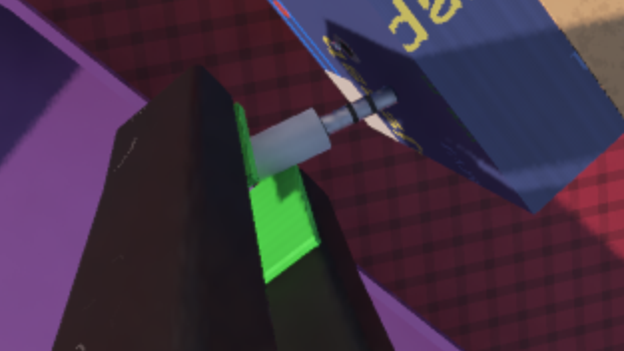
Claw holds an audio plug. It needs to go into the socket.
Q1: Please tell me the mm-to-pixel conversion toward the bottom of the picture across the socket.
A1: 5.3
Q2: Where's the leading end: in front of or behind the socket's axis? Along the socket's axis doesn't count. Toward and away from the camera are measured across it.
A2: In front
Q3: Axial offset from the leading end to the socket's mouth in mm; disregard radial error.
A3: 2.2 mm
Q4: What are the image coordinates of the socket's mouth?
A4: [346, 48]
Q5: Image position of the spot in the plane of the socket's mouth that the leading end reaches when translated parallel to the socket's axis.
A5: [404, 84]
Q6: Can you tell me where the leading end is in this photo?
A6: [395, 92]
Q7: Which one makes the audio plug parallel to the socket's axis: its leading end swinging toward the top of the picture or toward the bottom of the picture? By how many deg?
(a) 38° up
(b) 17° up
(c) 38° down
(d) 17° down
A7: b
